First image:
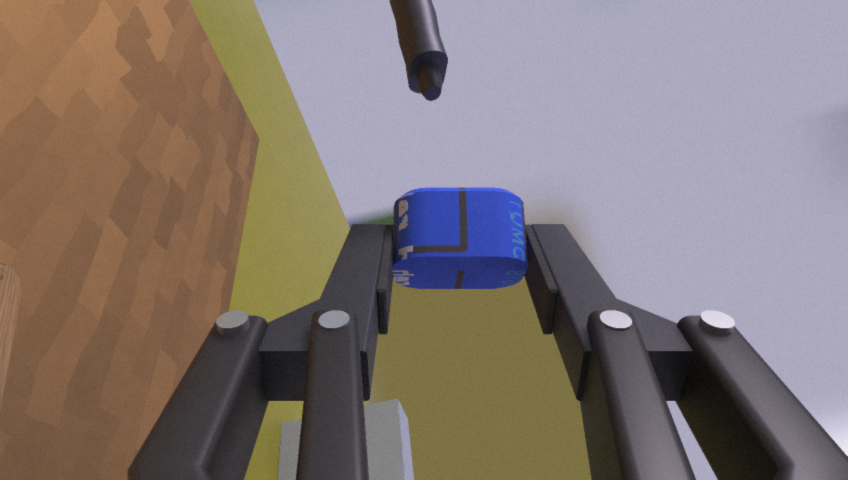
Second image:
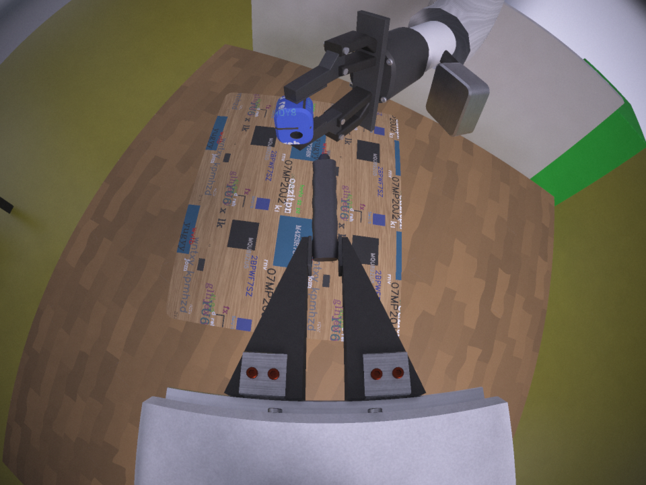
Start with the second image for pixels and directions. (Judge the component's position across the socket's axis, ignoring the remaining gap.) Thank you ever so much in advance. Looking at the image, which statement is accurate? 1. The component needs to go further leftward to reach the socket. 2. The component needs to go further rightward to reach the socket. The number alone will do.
1

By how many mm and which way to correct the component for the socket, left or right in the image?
16.7 mm left

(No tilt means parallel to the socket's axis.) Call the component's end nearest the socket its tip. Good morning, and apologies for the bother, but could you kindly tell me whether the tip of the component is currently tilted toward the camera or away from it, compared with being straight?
Toward

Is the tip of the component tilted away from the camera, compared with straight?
No
